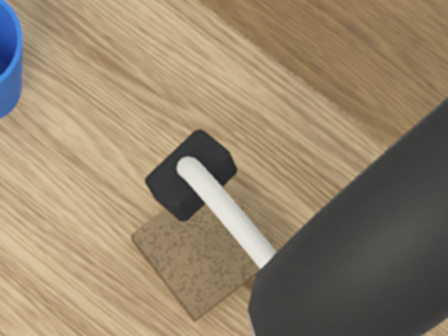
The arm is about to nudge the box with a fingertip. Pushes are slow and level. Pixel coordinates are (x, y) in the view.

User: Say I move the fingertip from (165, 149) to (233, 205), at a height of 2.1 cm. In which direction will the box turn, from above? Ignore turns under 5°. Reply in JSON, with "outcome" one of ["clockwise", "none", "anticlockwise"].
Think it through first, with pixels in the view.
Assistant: In the view, it goes mostly right.
The center of mass is at (205, 246).
The push's line passes above the center of mass.
Pushing right, above the center of mass, turns it clockwise.
Answer: {"outcome": "clockwise"}
